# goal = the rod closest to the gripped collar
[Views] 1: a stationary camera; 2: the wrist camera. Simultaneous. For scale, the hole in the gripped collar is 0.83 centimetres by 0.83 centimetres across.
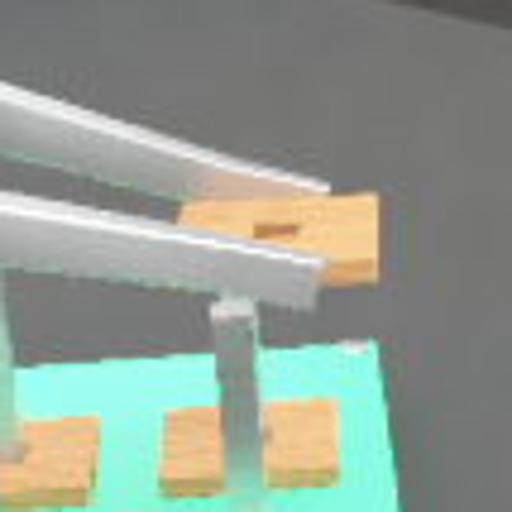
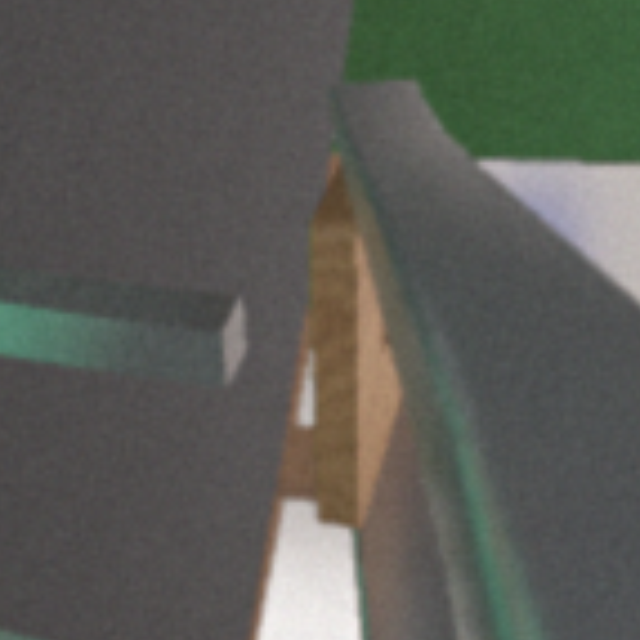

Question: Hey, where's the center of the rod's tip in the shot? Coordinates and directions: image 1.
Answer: [230, 310]

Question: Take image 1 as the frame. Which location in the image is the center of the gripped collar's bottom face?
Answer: [278, 253]

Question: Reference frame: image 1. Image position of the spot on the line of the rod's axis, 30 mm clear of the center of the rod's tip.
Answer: [216, 150]

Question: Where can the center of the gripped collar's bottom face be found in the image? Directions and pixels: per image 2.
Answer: [348, 299]

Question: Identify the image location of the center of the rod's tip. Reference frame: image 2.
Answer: [234, 341]

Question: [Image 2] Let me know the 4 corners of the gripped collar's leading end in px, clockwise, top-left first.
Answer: [375, 87], [378, 350], [315, 531], [306, 224]

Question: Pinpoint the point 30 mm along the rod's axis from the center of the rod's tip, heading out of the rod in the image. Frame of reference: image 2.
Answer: [531, 364]

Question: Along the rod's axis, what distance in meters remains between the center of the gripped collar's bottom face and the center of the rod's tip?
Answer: 0.0100 m

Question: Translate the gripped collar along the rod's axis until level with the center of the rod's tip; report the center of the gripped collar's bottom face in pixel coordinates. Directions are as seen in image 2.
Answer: [257, 291]

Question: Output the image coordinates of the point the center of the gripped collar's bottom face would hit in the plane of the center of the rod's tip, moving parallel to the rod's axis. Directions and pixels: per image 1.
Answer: [282, 306]

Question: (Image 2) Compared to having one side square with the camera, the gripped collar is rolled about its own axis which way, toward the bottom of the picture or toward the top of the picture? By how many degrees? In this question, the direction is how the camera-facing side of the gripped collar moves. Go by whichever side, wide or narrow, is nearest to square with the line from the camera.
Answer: 31° down

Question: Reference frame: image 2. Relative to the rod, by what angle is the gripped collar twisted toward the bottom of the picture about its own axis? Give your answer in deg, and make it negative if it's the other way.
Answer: -3

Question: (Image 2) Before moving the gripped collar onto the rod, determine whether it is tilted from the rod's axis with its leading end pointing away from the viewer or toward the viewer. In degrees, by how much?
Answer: 0°

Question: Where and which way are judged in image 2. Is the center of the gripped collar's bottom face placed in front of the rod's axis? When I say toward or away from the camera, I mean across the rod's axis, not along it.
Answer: No

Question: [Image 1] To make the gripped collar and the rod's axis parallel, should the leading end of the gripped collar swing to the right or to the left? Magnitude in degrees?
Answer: 0°
